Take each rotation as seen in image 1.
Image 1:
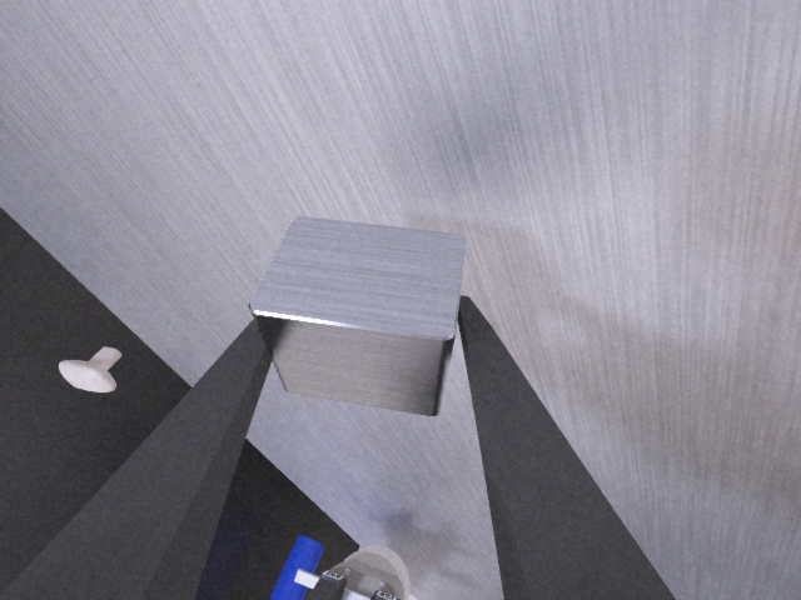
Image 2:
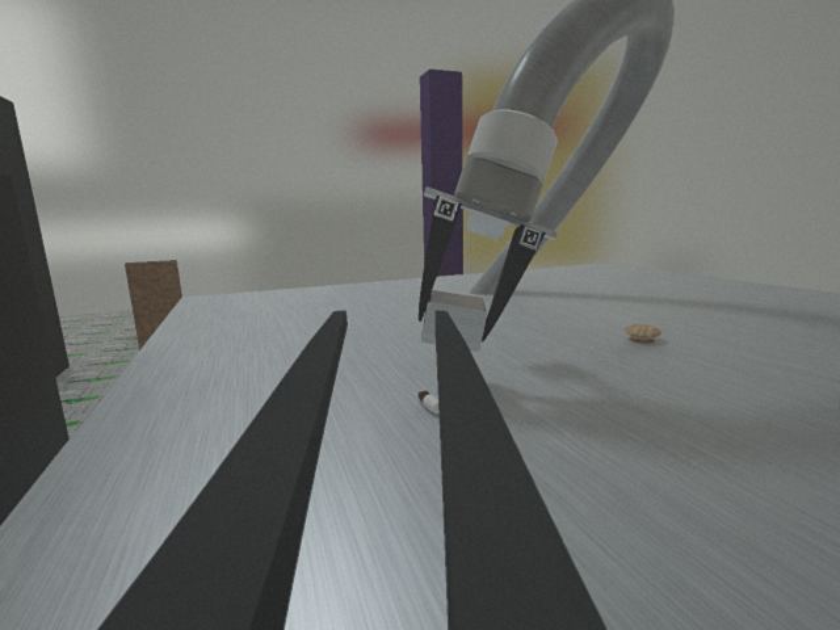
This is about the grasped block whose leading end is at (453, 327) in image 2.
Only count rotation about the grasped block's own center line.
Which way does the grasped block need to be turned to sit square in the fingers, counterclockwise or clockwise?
Counterclockwise
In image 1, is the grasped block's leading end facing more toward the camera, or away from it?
Away
